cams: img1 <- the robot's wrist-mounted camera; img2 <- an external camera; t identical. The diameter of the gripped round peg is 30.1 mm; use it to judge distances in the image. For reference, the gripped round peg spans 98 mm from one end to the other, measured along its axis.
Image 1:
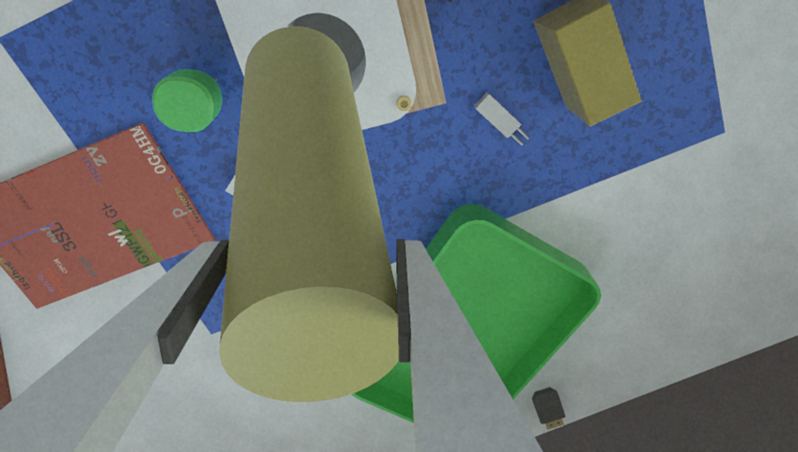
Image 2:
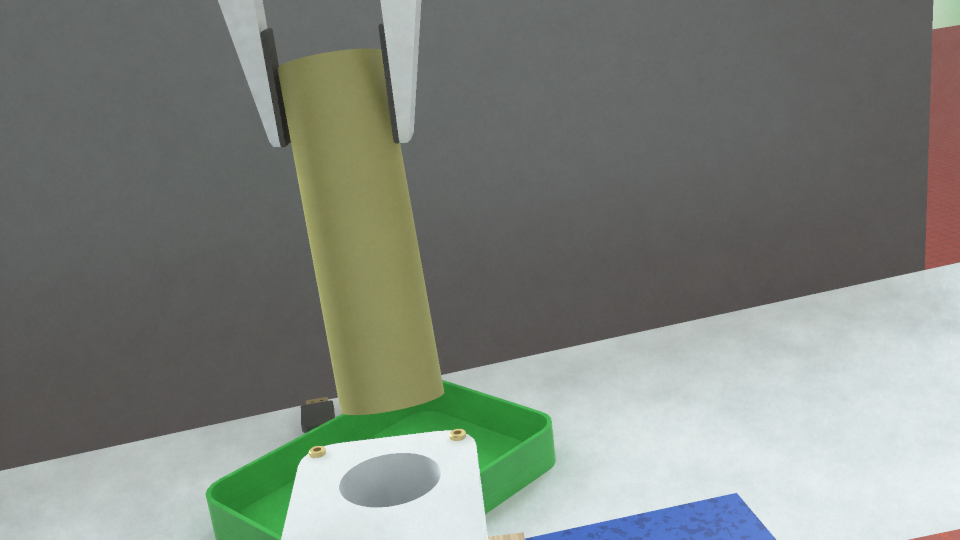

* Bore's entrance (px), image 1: [320, 61]
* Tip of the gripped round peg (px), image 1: [297, 76]
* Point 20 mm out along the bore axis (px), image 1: [315, 73]
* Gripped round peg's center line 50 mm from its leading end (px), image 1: [304, 177]
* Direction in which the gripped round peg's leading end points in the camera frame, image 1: [-0.16, -0.65, 0.74]
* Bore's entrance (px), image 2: [390, 478]
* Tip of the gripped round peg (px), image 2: [392, 401]
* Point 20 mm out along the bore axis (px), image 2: [380, 418]
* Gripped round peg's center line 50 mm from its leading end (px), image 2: [361, 229]
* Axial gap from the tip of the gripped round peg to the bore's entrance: 25.7 mm
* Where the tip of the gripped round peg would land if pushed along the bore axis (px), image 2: [404, 479]
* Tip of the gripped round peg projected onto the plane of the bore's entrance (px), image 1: [306, 60]
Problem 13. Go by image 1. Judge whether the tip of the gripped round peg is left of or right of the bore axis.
Left
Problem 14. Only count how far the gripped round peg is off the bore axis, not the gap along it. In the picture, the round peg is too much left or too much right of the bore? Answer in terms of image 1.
Too much left
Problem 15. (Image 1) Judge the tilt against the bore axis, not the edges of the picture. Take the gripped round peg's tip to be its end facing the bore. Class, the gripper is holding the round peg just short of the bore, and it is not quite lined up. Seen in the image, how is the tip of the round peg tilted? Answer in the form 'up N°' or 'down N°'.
up 15°
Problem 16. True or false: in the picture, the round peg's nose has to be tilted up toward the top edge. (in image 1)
False
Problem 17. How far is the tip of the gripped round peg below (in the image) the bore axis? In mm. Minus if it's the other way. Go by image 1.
-0.1
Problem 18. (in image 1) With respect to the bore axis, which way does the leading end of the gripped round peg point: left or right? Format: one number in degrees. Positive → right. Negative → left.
-7
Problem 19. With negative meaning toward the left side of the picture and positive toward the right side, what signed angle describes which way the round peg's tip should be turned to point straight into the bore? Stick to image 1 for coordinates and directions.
+7°
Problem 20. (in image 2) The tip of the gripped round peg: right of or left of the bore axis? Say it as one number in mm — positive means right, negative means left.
4.2
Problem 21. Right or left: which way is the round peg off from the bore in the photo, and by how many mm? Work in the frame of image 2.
Right, 4.2 mm
